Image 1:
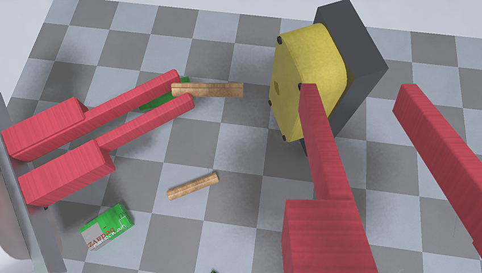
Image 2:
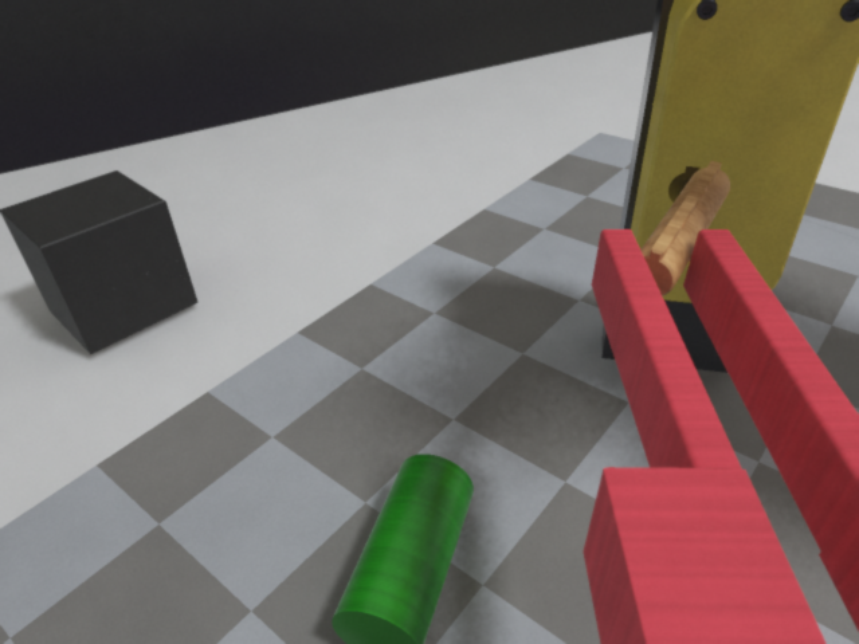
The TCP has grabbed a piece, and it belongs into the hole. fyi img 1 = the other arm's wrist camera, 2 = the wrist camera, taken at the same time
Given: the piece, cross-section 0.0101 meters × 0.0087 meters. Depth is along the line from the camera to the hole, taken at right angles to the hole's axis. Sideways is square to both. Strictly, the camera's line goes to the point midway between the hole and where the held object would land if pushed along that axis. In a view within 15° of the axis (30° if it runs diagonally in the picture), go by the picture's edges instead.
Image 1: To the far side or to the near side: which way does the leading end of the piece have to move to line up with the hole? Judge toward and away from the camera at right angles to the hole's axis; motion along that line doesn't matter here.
far side
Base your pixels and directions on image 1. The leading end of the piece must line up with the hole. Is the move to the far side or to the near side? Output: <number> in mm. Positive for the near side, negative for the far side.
-11
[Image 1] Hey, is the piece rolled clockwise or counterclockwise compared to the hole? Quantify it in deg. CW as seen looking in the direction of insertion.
clockwise, 2°
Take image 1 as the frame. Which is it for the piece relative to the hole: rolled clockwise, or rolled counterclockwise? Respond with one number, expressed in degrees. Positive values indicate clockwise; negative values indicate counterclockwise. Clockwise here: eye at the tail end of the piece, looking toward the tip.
2
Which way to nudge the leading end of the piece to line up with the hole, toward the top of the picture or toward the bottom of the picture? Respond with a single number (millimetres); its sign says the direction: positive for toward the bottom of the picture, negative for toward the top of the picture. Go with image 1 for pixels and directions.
5
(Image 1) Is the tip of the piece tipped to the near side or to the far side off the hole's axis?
near side
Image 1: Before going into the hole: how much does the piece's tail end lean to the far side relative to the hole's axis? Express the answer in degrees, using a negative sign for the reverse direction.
9
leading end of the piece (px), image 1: (243, 90)
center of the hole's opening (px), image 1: (276, 88)
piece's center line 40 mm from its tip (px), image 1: (177, 89)
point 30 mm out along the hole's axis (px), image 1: (232, 101)
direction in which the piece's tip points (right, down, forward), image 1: [1.00, 0.01, -0.03]
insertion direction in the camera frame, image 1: [0.95, -0.30, 0.10]
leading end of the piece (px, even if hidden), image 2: (710, 185)
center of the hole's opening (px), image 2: (688, 189)
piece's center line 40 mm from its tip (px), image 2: (655, 270)
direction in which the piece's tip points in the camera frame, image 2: [0.54, -0.55, 0.64]
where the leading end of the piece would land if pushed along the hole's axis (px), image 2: (700, 145)
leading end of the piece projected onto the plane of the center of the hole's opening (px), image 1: (278, 79)
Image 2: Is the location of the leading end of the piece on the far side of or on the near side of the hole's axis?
near side
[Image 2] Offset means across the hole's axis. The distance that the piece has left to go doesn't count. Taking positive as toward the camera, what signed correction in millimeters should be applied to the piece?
-11 mm
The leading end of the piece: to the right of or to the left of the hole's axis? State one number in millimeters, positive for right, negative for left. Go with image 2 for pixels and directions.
5
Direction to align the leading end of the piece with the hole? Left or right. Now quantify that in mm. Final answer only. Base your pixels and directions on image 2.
left, 5 mm
